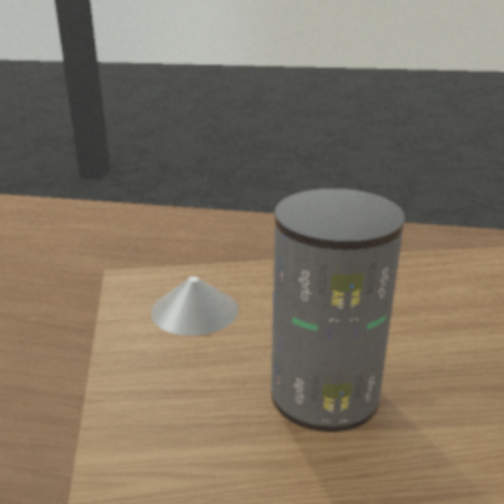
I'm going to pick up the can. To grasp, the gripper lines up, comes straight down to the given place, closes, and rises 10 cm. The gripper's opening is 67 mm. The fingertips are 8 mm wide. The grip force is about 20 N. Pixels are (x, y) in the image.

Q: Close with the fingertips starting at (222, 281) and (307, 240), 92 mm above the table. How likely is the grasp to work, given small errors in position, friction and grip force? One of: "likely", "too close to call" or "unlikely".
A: unlikely
